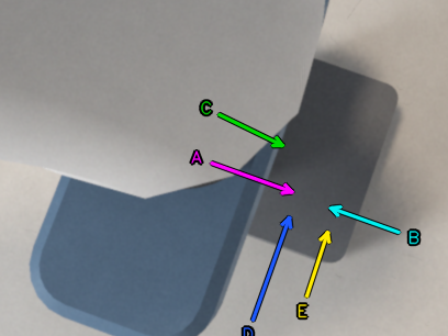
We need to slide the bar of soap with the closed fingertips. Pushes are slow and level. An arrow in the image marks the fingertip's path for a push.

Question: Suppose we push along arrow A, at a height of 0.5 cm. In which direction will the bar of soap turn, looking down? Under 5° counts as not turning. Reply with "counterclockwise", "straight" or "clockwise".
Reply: counterclockwise
